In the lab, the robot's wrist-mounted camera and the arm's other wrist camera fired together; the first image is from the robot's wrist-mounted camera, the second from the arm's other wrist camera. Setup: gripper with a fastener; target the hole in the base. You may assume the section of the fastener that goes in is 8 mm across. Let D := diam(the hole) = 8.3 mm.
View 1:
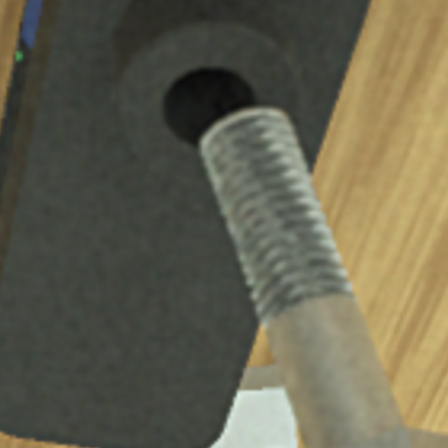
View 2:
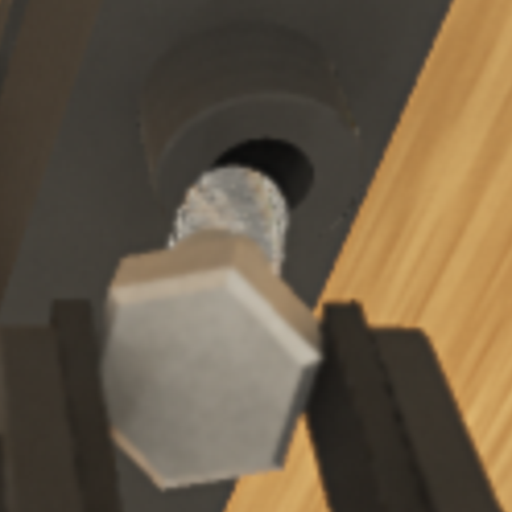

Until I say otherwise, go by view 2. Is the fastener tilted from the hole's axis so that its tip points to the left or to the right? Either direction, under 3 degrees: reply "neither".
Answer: Right
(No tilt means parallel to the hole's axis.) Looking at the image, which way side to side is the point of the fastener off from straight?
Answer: Right
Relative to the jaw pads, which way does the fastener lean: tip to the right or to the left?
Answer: Right
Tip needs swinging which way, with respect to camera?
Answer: Toward the camera.
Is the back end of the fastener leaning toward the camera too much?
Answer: Yes
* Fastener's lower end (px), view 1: (244, 133)
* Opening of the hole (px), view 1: (209, 107)
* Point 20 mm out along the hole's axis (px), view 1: (224, 246)
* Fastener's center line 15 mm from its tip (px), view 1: (299, 285)
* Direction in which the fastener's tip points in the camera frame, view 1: [-0.25, -0.83, 0.49]
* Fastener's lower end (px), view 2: (234, 214)
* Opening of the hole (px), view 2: (260, 180)
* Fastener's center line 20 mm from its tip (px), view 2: (216, 291)
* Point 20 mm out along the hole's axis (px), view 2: (311, 358)
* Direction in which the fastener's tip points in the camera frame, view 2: [0.25, -0.14, 0.96]
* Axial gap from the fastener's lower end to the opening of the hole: 4.2 mm
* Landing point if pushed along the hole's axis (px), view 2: (225, 180)
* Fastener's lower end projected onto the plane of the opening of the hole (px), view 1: (240, 107)
